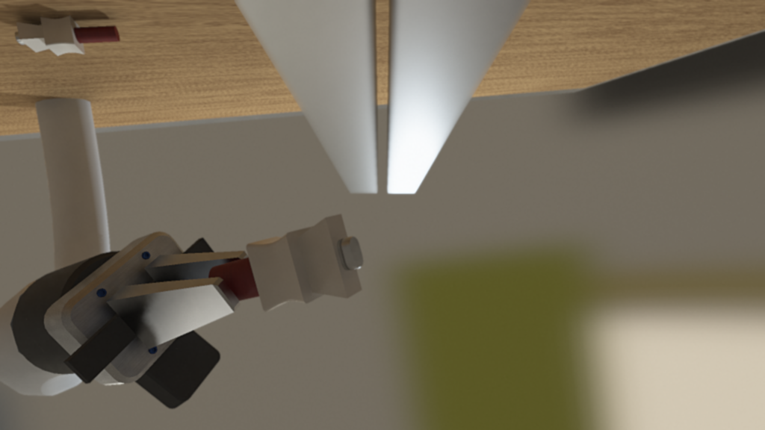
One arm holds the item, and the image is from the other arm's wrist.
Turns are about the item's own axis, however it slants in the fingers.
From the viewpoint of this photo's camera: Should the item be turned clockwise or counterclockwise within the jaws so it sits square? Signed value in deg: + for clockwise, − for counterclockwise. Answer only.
-25.7

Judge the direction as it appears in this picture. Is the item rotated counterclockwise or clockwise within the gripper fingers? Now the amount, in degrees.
Clockwise, 25.7°

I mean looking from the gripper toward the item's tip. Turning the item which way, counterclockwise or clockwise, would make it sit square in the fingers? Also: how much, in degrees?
Clockwise, 25.7°
